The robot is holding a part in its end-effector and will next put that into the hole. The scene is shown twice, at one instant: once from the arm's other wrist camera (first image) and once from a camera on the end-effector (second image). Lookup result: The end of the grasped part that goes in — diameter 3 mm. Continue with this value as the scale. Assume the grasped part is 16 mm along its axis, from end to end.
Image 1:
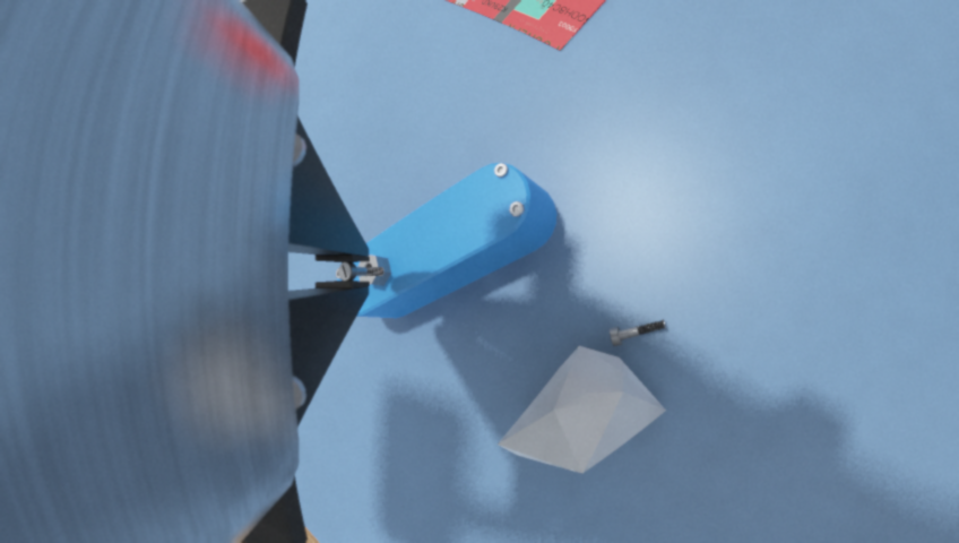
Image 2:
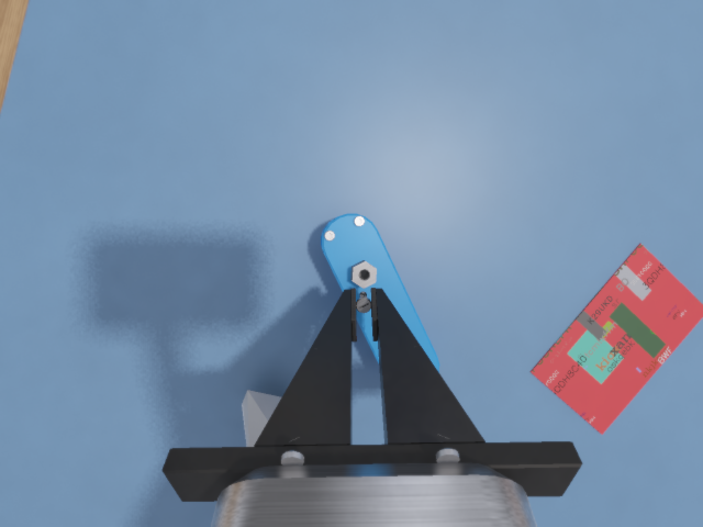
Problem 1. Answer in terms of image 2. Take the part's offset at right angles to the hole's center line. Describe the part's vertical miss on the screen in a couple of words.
Too far down

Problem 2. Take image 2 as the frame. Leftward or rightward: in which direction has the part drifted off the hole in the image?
Leftward

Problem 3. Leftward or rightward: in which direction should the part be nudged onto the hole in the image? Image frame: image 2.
Rightward

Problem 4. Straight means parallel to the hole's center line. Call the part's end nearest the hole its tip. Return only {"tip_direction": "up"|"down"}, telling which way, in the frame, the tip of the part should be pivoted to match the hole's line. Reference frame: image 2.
{"tip_direction": "down"}

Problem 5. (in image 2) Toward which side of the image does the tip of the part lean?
Right
